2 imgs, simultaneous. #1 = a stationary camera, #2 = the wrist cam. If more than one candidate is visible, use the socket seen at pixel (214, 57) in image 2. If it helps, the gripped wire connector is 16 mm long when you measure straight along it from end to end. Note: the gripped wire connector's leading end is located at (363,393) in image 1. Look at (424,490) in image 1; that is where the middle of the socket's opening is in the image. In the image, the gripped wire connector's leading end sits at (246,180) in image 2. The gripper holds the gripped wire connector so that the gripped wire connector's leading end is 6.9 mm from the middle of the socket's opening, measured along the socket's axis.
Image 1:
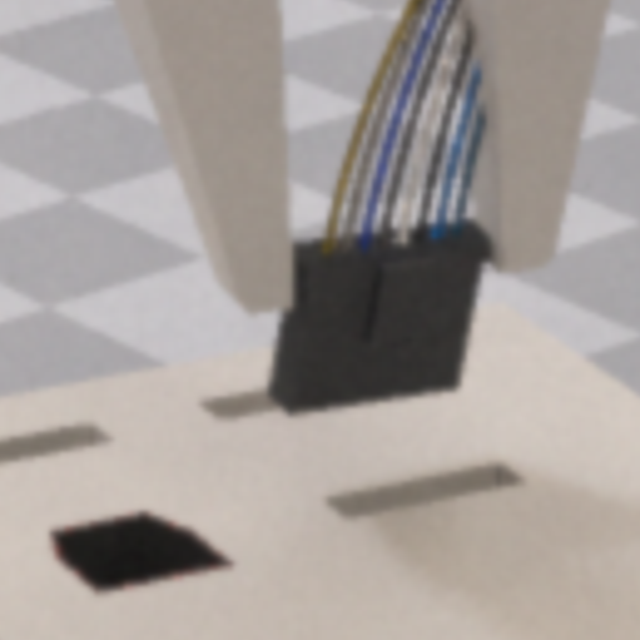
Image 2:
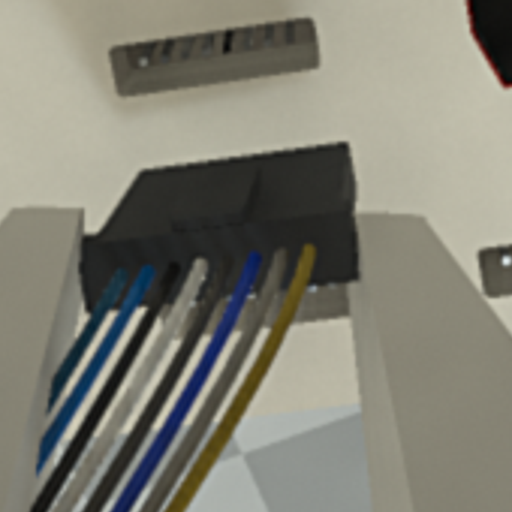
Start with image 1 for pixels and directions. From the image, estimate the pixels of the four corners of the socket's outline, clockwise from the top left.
(319,498), (500,462), (528,482), (346,519)

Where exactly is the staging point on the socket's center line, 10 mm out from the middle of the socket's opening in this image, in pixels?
(428,392)

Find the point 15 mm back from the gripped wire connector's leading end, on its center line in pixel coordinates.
(389,255)

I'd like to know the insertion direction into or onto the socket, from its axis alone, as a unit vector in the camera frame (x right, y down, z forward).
[-0.01, 0.92, 0.38]

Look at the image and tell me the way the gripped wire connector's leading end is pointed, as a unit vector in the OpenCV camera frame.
[-0.13, 0.86, 0.48]

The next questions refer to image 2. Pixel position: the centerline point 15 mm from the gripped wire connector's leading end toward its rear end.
(217,255)

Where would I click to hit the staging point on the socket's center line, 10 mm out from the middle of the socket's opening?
(203,105)

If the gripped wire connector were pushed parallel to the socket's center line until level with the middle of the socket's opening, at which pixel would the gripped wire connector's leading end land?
(251,142)

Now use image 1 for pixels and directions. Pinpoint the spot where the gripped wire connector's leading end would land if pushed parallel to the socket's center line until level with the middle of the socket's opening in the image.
(360,459)

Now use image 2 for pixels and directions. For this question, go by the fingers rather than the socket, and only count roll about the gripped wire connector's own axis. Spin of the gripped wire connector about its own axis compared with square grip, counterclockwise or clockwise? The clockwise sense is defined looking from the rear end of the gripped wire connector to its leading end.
Counterclockwise

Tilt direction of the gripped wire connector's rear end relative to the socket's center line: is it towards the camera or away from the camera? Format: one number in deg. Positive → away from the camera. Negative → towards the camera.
-8

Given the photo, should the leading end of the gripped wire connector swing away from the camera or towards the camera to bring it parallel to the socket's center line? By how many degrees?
Towards, 8°

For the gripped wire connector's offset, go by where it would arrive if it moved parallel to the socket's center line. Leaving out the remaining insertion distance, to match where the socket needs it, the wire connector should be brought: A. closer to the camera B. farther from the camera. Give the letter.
A

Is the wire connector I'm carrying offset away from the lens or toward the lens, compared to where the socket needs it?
It's offset away from the lens.

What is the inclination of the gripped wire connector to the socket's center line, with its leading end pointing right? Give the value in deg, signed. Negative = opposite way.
6

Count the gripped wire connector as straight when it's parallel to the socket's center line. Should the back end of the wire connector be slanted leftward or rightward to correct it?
It should be slanted rightward.

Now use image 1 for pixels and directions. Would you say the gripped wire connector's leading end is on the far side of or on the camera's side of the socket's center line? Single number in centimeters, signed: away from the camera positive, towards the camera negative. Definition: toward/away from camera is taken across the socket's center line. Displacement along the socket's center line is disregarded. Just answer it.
0.65
